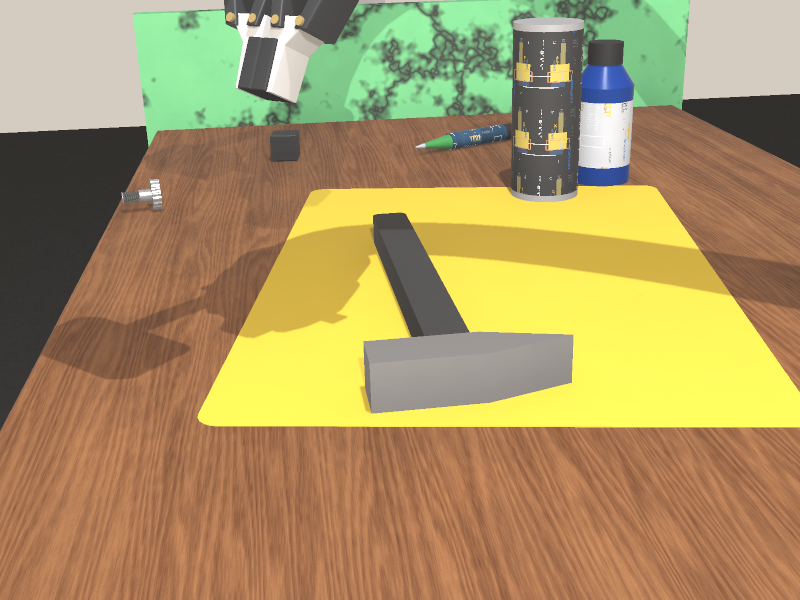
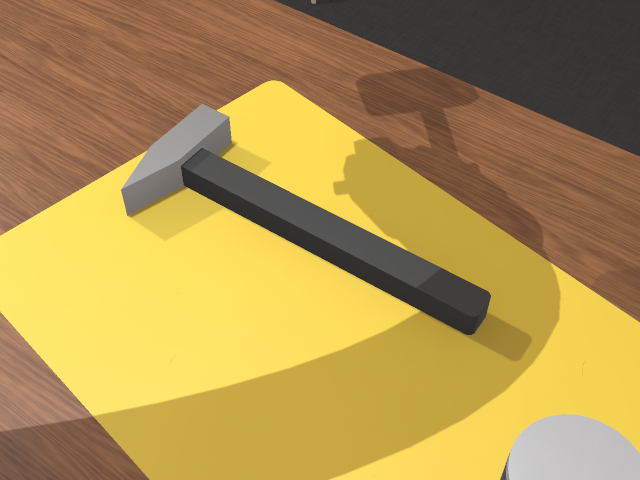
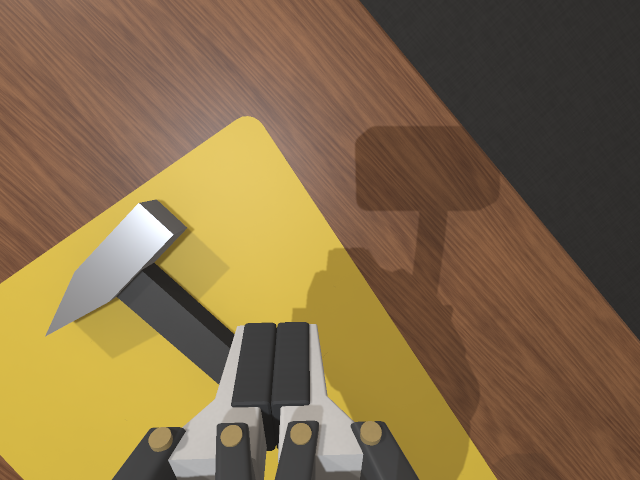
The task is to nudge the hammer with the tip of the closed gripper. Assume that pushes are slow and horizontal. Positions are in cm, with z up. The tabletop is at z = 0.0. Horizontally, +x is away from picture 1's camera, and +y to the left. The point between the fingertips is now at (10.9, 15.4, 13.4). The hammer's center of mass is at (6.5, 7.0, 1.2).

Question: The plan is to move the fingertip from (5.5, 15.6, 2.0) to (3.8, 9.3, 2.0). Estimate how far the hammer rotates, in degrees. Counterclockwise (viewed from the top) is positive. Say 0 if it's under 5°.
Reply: 19
